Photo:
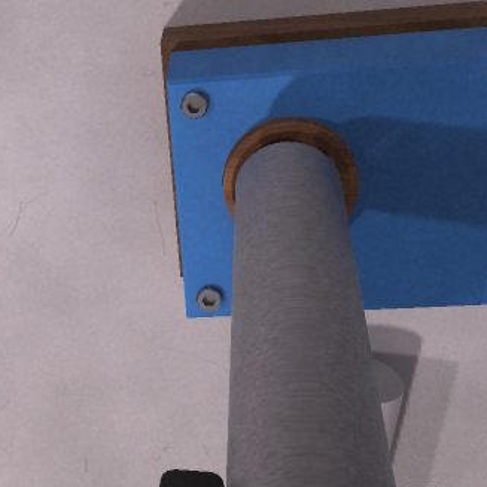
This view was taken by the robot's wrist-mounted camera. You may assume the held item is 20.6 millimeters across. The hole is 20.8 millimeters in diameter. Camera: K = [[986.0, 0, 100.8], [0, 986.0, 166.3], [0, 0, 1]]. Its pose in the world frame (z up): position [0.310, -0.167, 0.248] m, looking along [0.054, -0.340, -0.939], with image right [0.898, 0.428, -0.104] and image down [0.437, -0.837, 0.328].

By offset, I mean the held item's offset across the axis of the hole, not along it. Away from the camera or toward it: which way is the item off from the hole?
toward
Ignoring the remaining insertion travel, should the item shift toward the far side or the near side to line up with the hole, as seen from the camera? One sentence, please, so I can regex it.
It should shift toward the far side.
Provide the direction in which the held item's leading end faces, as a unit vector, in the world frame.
[-0.02, 0.12, -0.99]
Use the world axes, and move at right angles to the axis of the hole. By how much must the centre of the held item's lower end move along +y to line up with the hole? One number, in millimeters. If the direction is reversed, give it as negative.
-3.1
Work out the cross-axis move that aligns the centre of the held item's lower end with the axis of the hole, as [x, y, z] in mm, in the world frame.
[3.5, -3.1, 0.0]
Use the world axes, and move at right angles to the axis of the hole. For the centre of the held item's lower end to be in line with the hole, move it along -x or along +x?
+x
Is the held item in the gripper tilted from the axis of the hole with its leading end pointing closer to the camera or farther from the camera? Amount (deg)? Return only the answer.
6° closer
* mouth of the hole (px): (290, 186)
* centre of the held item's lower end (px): (287, 189)
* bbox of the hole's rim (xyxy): [241, 140, 340, 232]
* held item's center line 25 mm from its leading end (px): (292, 254)
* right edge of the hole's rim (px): (340, 176)
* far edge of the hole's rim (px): (300, 231)
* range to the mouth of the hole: 21.1 cm
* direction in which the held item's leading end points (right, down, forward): [0.14, -0.44, 0.89]
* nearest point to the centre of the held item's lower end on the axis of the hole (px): (295, 209)
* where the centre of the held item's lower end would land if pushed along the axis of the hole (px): (283, 167)
